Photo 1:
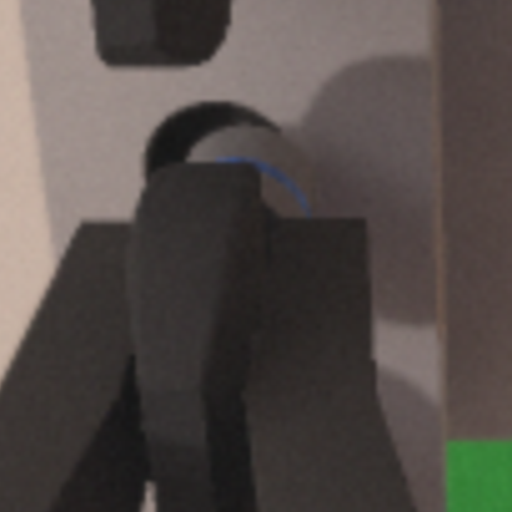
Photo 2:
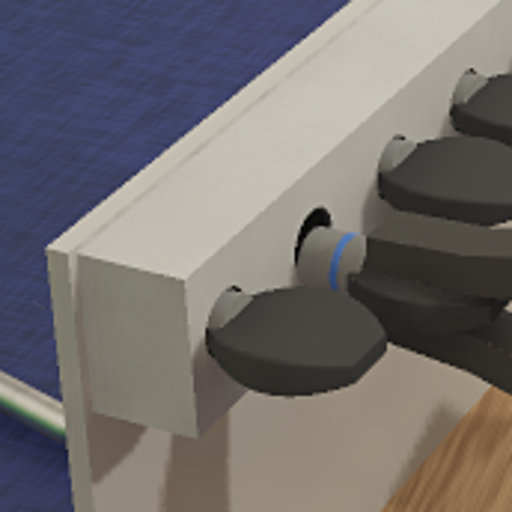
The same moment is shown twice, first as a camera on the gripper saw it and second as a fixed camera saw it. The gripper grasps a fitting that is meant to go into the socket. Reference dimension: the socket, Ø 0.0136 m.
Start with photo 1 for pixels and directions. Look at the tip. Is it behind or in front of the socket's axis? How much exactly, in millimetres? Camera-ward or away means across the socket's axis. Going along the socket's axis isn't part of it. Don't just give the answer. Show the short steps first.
Photo 1: tip at (250, 186), socket at (219, 173)
Photo 2: tip at (312, 256), socket at (313, 241)
Let g be the gap along the axis, d the offset away from photo 1's camera, and s the offset to the right in photo 1
s ≈ 3.1 mm
In photo 1 it looks 0.4 mm out along the axis: 0.47 g + 0.88 d - 0.02 s = 0.4
In photo 2 it looks 0.6 mm out along the axis: 0.88 g - 0.45 d + 0.14 s = 0.6
Solving: g = 0.4 mm, d = 0.3 mm
Final answer: 0.3 mm behind
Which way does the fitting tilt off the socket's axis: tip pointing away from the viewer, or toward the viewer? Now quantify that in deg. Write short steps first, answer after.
Tip at (250, 186)
30 mm back along its center line: (208, 352)
If it were straight, that would be at (207, 360)
The difference has a component of 7.9 px toward the viewer
At about 10.35 px/mm, that's 7.9 / 10.35 = 0.8 mm
Its rear end leans asin(0.8 / 30) = 2° that way, so its tip points away from the viewer
Final answer: 2° away
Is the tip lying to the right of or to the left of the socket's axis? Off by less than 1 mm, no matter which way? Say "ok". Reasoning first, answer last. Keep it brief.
Tip at (250, 186), socket at (219, 173)
Gap along the axis ≈ 0.3 mm
Pushed straight in, it lands at (250, 184)
Its miss has a component of 32.5 px to the right
Scale that way ≈ 10.41 px/mm
Offset = 32.5 / 10.41 = 3.1 mm
Final answer: Right
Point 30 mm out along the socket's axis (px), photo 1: (171, 344)
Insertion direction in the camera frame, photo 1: [-0.04, -0.48, 0.88]
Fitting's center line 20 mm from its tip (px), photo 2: (395, 274)
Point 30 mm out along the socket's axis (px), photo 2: (436, 270)
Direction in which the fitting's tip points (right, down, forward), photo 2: [-0.94, -0.15, 0.30]
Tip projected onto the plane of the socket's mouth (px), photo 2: (311, 255)
